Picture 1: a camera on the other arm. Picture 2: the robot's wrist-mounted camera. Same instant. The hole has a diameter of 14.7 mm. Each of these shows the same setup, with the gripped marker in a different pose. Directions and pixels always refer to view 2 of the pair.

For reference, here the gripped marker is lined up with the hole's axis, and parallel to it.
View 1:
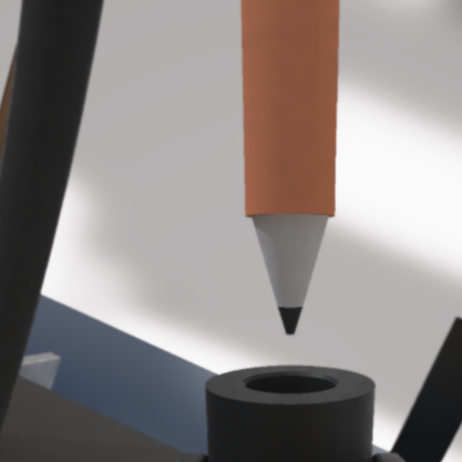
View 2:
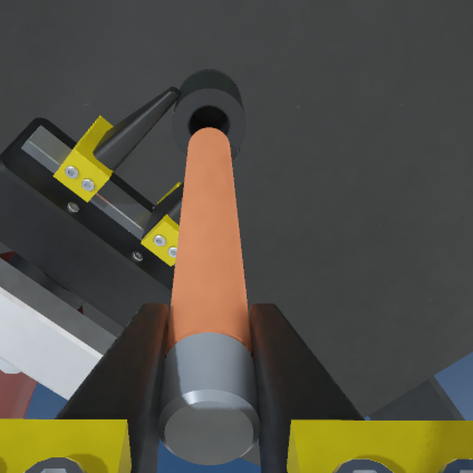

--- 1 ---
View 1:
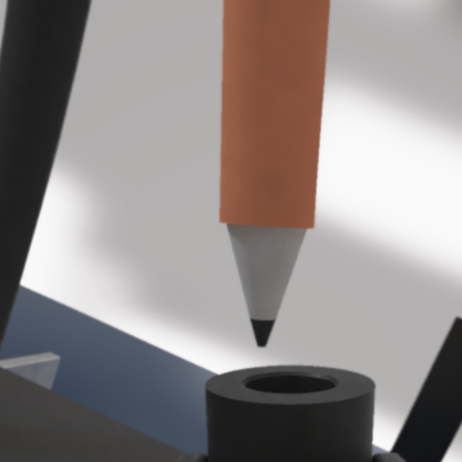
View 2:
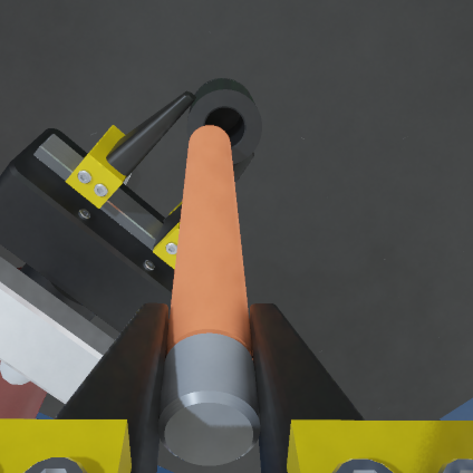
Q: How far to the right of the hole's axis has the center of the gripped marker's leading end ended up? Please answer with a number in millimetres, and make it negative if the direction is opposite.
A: -5.4
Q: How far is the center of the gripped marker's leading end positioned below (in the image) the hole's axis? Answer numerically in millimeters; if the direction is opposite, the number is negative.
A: -0.6
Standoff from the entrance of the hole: 6.3 mm

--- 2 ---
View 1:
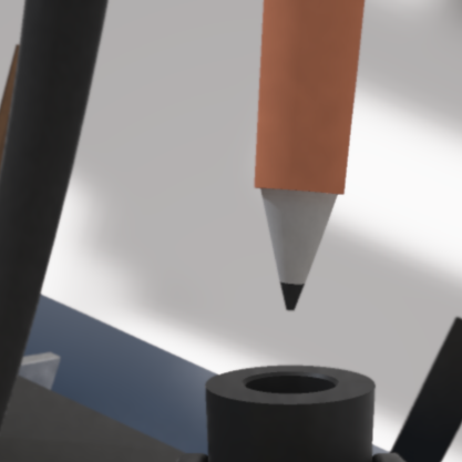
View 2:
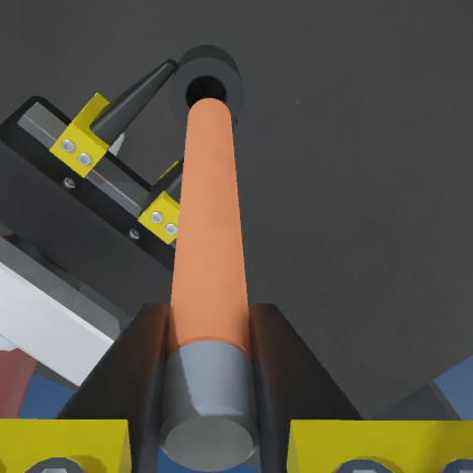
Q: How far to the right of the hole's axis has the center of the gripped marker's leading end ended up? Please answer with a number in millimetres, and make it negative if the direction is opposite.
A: 1.1
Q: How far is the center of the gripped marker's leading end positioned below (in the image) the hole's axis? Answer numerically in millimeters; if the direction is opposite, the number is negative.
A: -1.2
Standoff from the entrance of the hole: 11.4 mm

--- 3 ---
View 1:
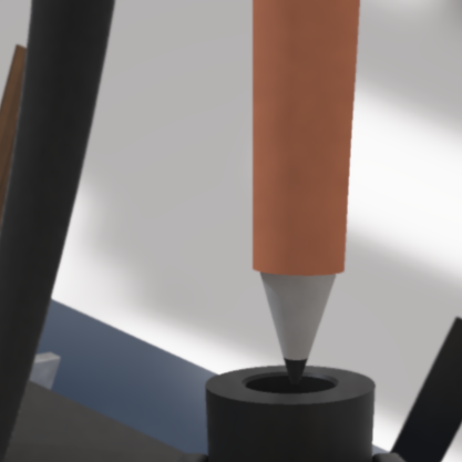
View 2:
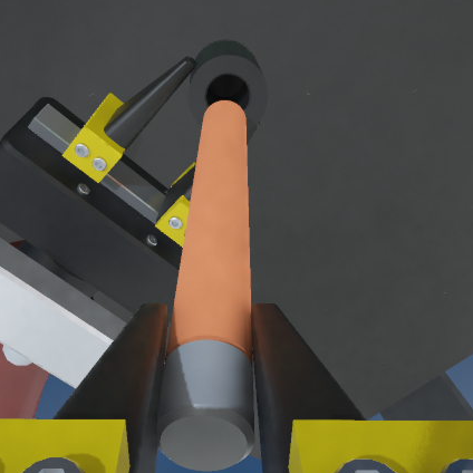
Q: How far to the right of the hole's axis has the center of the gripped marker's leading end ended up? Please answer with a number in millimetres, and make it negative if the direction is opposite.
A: -0.7
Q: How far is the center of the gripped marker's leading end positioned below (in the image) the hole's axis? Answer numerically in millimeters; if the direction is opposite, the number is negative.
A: 2.0
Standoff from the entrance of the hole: 0.2 mm
